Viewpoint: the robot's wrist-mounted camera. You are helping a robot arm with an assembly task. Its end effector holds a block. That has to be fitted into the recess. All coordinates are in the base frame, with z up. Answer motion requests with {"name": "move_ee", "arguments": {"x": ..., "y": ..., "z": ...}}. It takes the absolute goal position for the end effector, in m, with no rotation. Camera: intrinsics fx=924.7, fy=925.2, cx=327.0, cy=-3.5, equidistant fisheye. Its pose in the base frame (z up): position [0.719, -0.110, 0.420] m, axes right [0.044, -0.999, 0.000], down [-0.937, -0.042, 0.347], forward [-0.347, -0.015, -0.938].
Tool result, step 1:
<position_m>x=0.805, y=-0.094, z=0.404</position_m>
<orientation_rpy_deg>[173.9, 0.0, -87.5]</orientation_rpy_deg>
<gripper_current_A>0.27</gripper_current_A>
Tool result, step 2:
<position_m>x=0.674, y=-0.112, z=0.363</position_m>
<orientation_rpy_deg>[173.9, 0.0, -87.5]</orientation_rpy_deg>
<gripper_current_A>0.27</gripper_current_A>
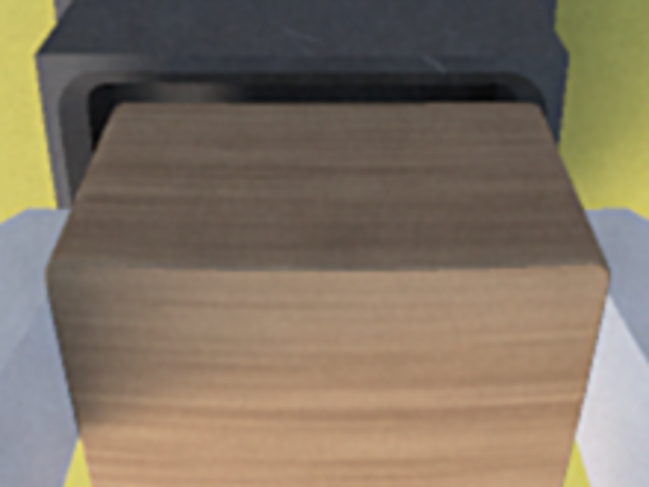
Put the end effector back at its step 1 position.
{"name": "move_ee", "arguments": {"x": 0.805, "y": -0.094, "z": 0.404}}

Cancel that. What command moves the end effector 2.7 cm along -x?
{"name": "move_ee", "arguments": {"x": 0.647, "y": -0.112, "z": 0.363}}

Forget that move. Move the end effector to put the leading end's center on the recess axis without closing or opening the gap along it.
{"name": "move_ee", "arguments": {"x": 0.674, "y": -0.110, "z": 0.363}}
